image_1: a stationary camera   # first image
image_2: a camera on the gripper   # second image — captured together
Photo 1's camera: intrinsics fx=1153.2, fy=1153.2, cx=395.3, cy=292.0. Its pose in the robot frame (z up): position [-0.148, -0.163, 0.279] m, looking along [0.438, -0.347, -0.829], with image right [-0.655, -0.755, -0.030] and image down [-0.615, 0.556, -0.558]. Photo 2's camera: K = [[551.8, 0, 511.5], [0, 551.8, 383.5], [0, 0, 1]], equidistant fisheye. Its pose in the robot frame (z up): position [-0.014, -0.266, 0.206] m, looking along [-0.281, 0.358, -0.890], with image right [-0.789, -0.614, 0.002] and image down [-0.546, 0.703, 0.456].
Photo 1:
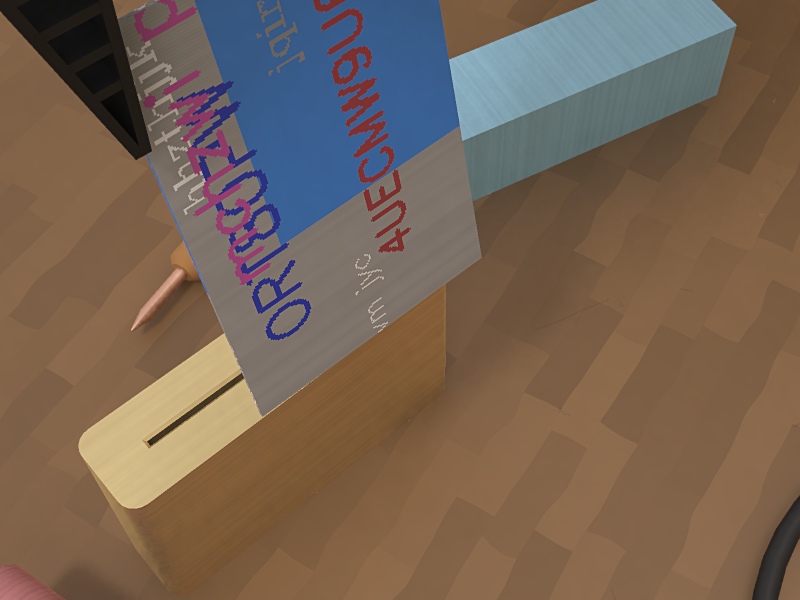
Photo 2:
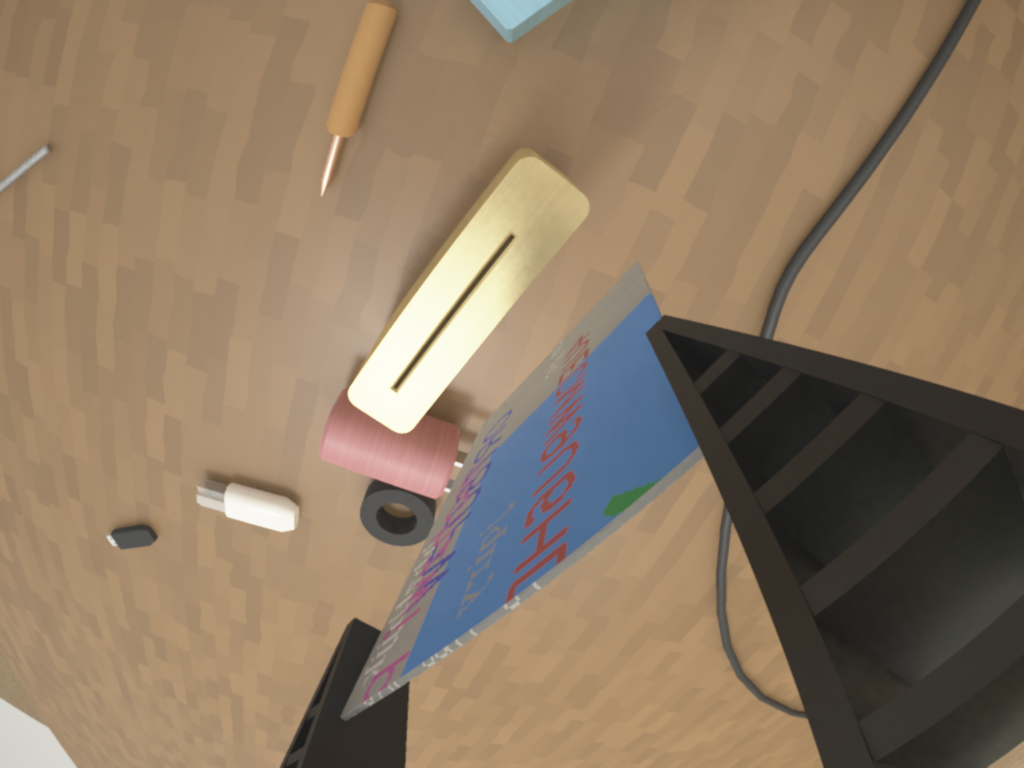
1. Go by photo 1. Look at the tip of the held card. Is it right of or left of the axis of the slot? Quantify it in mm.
Right, 24.5 mm
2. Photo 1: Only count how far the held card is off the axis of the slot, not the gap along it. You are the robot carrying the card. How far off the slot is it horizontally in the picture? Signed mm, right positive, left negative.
+24.5 mm
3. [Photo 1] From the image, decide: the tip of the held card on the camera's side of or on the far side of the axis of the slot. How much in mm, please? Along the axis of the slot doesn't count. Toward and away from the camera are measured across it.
Camera's side, 10.2 mm
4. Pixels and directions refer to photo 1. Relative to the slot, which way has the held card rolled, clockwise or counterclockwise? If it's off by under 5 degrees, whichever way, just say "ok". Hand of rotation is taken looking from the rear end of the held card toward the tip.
ok
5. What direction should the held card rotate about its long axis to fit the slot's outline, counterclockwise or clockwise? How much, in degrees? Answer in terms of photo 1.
Counterclockwise, 1.6 degrees
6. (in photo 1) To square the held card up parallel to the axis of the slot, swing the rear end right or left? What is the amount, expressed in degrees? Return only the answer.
Right, 6.4 degrees
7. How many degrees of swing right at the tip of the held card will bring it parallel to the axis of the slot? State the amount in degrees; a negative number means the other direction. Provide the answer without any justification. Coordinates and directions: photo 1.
-6.4
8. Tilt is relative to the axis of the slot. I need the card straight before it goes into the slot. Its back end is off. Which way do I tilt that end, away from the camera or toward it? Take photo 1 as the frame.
Toward the camera.
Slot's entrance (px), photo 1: (255, 364)
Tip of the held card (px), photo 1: (375, 333)
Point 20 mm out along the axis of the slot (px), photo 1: (242, 312)
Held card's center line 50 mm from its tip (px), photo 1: (318, 137)
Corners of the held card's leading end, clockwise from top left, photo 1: (266, 410), (473, 259), (476, 261), (269, 413)
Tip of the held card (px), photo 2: (556, 348)
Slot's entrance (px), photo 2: (449, 316)
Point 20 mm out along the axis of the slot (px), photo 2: (440, 347)
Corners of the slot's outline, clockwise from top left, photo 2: (508, 237), (513, 240), (398, 388), (394, 385)
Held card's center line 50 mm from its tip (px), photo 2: (527, 451)
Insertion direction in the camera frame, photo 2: [0.00, -0.46, 0.89]
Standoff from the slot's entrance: 20.2 mm
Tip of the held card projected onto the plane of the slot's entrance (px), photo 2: (550, 318)
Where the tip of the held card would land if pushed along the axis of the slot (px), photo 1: (379, 385)
